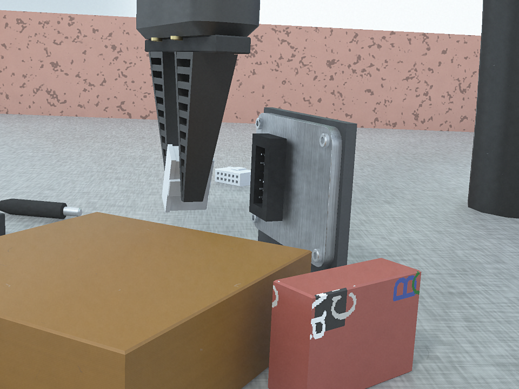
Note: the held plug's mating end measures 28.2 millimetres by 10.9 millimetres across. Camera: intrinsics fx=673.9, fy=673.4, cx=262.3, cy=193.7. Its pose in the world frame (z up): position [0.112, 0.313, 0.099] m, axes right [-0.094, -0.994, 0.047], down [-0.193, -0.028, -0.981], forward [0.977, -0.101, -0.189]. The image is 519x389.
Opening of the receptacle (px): (259, 176)
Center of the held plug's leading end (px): (208, 178)
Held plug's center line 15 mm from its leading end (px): (175, 178)
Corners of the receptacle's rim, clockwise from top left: (255, 145), (265, 148), (262, 208), (253, 203)
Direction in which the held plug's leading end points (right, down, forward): [0.95, -0.02, 0.30]
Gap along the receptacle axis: 28.3 mm
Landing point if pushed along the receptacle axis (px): (266, 177)
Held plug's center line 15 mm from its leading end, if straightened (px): (175, 179)

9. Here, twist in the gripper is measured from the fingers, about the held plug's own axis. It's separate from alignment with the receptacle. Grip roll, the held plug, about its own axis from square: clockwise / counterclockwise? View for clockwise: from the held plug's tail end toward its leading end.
Clockwise

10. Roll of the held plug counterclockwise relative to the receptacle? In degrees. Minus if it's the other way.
-29

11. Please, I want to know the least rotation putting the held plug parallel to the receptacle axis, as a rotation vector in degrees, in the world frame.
[1, 0, 5]

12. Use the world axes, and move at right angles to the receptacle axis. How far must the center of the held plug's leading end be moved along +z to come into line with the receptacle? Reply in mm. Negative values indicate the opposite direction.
-1.3

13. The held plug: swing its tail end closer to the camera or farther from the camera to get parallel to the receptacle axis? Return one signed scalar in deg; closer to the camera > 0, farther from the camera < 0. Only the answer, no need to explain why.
+5

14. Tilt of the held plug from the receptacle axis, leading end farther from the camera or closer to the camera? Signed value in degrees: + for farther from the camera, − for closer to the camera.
-5

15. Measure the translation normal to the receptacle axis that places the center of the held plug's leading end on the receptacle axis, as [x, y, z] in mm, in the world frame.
[8.3, 2.5, -1.3]

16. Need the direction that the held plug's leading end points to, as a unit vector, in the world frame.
[0.21, -0.98, 0.01]

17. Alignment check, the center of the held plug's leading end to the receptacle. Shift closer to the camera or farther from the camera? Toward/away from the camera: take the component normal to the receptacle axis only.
Farther
